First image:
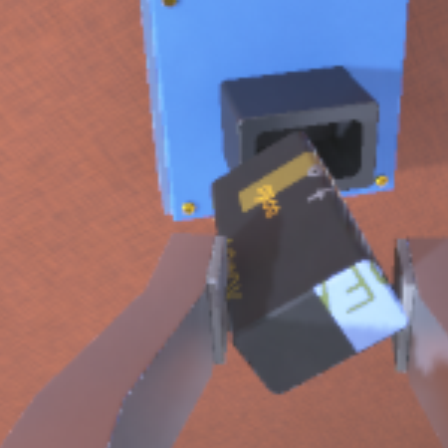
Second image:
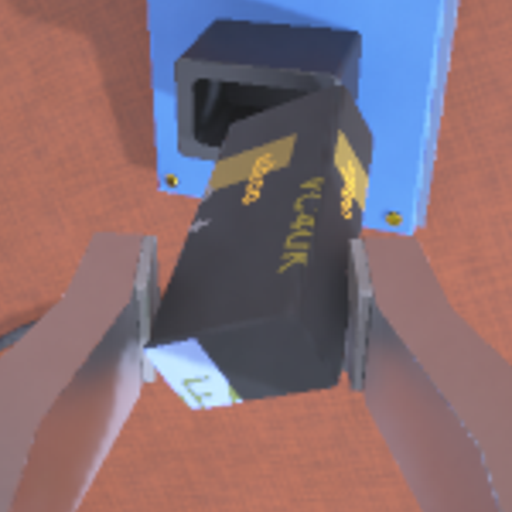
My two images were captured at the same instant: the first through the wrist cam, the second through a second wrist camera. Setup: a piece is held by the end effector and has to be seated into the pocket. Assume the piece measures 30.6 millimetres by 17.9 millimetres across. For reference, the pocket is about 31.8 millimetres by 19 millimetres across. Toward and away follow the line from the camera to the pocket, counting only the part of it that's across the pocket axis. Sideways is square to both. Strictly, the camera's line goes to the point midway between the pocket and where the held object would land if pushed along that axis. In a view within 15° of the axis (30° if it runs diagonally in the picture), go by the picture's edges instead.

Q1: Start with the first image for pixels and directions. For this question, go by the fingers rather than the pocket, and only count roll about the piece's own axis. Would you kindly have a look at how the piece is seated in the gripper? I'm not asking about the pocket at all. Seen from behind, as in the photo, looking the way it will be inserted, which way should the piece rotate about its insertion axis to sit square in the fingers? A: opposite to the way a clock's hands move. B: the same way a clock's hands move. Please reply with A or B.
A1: B
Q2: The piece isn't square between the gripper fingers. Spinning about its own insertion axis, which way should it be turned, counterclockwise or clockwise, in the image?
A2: clockwise
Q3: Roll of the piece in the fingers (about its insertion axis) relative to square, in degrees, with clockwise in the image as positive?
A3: -29.6°
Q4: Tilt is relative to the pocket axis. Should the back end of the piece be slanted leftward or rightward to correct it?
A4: It should be slanted rightward.
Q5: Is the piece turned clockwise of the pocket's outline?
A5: No.
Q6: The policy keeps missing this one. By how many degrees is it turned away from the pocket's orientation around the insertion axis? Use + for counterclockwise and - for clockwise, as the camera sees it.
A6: 28.3°
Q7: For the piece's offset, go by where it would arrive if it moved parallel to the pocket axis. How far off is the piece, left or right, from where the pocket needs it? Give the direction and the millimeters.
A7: 13 mm left
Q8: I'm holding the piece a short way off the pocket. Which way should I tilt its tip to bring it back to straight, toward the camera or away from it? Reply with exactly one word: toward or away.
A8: toward
